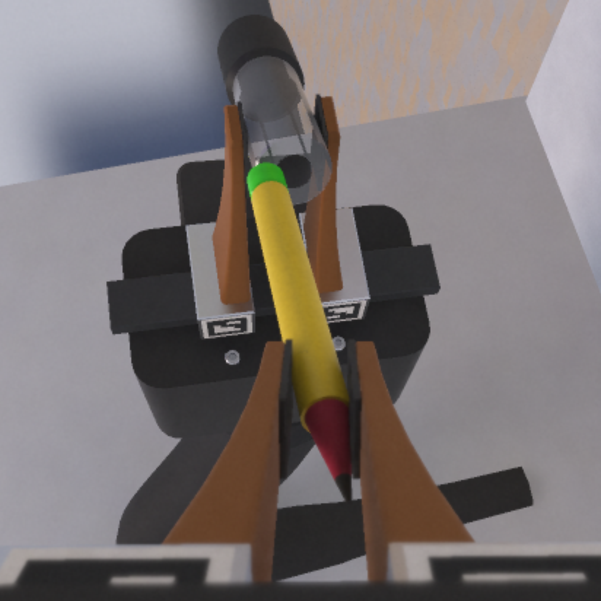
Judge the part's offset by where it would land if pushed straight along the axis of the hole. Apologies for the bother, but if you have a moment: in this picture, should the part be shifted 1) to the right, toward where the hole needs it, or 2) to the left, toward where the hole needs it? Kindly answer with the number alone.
1

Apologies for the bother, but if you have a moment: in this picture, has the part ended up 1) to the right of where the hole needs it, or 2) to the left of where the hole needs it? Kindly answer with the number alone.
2

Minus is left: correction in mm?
6 mm

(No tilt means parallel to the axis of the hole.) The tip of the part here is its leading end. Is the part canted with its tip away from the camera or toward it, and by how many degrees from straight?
Tip away from the camera, 2°

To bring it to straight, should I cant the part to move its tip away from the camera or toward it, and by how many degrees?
Tip toward the camera, 2°

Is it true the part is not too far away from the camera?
Yes
